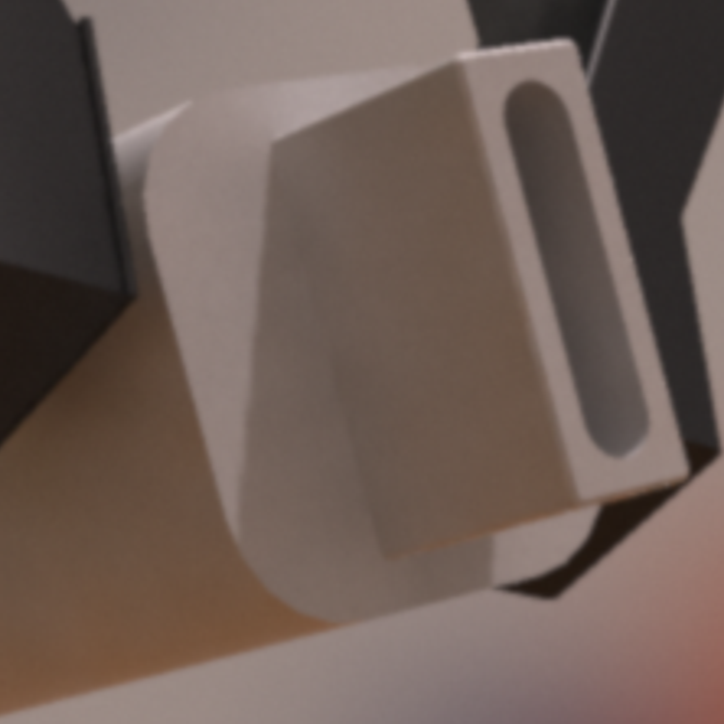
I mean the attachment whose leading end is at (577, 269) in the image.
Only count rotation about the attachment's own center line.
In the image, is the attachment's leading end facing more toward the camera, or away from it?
Toward
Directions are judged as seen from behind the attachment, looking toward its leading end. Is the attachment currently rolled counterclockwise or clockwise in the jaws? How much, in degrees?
Clockwise, 22 degrees
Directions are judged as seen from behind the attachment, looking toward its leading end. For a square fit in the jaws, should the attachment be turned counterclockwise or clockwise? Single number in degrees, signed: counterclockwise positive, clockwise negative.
22
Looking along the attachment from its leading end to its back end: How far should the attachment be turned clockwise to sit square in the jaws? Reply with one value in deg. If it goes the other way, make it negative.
22
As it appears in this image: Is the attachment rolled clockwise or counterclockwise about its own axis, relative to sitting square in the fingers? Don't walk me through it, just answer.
Counterclockwise
